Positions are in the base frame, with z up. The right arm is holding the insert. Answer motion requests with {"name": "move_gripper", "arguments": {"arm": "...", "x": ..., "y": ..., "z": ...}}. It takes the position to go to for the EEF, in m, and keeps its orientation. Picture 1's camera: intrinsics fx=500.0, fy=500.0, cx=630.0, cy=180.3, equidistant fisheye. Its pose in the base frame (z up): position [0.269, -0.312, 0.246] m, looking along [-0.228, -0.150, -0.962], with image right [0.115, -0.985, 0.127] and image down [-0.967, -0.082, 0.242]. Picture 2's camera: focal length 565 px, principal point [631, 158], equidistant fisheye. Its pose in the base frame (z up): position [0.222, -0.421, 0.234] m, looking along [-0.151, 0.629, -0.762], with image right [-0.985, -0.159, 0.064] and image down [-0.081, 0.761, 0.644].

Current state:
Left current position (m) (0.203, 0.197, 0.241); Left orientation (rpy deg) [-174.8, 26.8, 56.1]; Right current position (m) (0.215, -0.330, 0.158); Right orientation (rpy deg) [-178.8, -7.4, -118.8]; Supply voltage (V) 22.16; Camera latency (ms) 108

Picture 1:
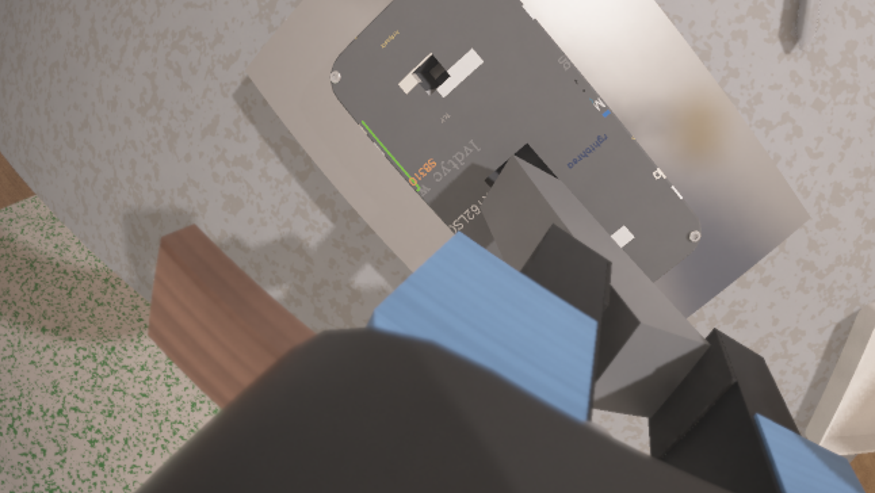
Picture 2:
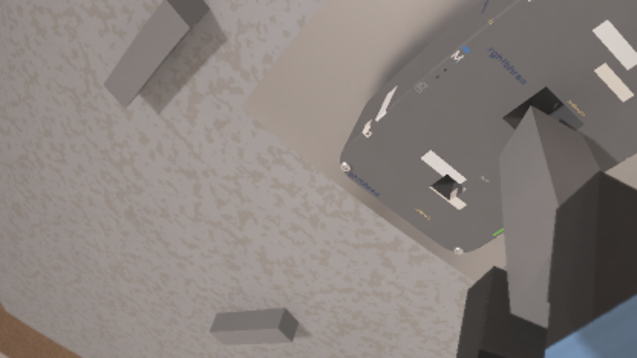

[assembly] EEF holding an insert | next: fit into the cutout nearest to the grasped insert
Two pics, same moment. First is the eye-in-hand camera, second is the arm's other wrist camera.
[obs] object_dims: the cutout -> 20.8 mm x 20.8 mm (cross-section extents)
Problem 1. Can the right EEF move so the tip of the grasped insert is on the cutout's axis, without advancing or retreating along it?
{"name": "move_gripper", "arguments": {"arm": "right", "x": 0.215, "y": -0.330, "z": 0.158}}
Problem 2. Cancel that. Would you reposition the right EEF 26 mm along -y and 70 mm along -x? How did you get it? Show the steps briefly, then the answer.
Now at (0.215, -0.330, 0.158)
Move by (-0.070, -0.026, 0.000)
x: 0.215 - 0.070 = 0.145
y: -0.330 - 0.026 = -0.356
z: 0.158 + 0.000 = 0.158
Final answer: {"name": "move_gripper", "arguments": {"arm": "right", "x": 0.145, "y": -0.356, "z": 0.158}}
